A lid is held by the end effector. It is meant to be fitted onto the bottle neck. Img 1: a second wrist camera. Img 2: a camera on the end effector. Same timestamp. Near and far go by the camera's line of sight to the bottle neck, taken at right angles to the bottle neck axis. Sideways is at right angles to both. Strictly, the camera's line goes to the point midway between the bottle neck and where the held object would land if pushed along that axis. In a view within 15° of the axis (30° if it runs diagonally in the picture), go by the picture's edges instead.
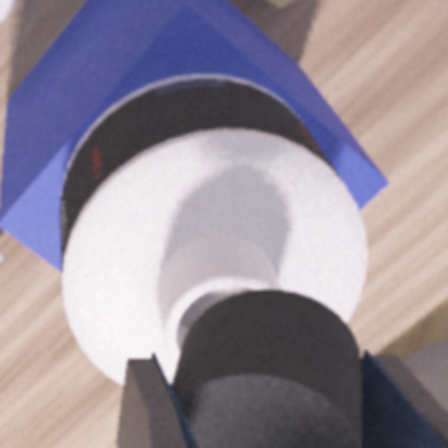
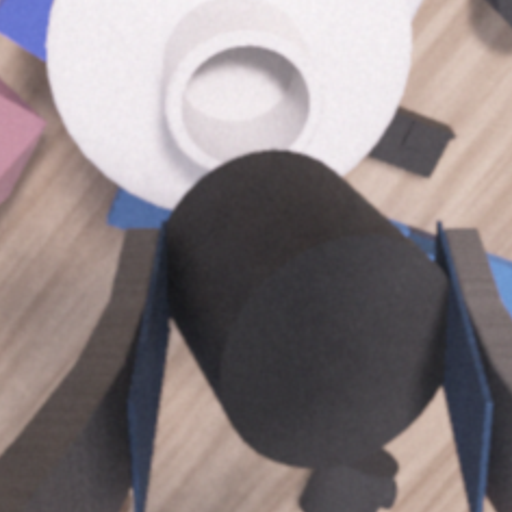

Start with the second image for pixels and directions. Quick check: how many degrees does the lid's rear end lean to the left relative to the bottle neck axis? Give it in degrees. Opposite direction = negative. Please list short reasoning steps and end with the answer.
Leading end at (261, 251)
20 mm back along its center line: (317, 321)
If it were straight, that would be at (279, 332)
The difference has a component of 39.6 px to the right
At about 8.11 px/mm, that's 39.6 / 8.11 = 4.9 mm
Its rear end leans asin(4.9 / 20) = 14° that way, so its leading end points to the left
Answer: -14
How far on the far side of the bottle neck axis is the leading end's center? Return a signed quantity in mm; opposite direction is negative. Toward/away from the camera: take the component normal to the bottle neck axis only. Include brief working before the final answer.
The second image: leading end at (261, 251), bottle neck at (246, 106)
The first image: leading end at (267, 365), bottle neck at (228, 332)
Let g be the gap along the axis, d the offset away from the second image's camera, and s the offset to the right in the second image
s ≈ -2.8 mm
In the second image it looks 20.0 mm out along the axis: 0.4 g + 0.92 d + 0.02 s = 20.0
In the first image it looks 7.7 mm out along the axis: 0.5 g - 0.84 d - 0.19 s = 7.7
Solving: g = 29.4 mm, d = 9.0 mm
Answer: 9.0
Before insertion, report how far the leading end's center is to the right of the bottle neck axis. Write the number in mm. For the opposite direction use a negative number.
-2.8
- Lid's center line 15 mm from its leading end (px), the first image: (260, 412)
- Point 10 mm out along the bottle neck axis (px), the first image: (235, 356)
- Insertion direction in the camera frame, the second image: [-0.12, -0.34, 0.93]
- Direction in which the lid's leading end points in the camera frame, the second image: [-0.36, -0.28, 0.89]
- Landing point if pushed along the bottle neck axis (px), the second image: (241, 160)
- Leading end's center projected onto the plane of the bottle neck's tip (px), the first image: (240, 290)
